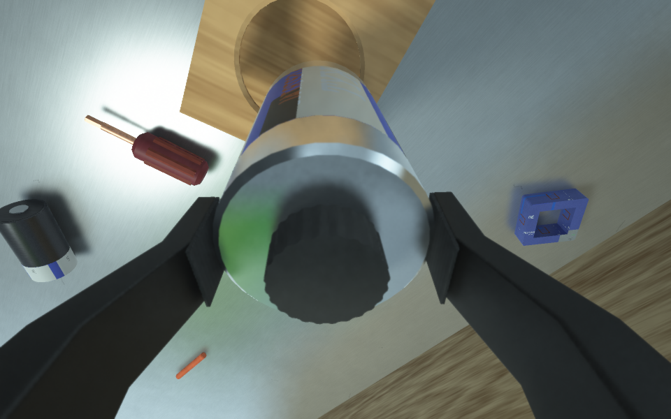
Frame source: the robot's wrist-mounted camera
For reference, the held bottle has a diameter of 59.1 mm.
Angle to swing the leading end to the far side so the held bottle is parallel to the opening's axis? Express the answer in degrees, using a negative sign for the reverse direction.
-1
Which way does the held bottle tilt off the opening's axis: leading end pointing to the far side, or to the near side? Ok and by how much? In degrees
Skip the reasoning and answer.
Far side, 1°
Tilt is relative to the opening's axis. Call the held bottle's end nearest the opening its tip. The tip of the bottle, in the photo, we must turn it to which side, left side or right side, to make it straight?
right
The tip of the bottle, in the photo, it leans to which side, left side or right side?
left
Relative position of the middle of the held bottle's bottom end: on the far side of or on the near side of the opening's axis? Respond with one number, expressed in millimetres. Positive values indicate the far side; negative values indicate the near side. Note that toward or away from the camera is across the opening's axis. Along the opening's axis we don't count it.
21.1
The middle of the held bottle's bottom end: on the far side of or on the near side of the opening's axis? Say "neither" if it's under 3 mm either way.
Far side
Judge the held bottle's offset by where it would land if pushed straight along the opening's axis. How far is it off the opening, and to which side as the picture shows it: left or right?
15.3 mm to the right
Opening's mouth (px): (299, 69)
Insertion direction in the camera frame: [0.01, -0.57, 0.82]
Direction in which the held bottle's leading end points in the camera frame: [-0.05, -0.57, 0.82]
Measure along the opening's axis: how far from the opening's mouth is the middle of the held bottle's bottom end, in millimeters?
Unclear from nearly end-on: roughly 0 to 11 mm. A look from the side would help.
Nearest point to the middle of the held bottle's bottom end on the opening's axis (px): (299, 71)
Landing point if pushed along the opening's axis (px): (319, 118)
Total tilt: 3°
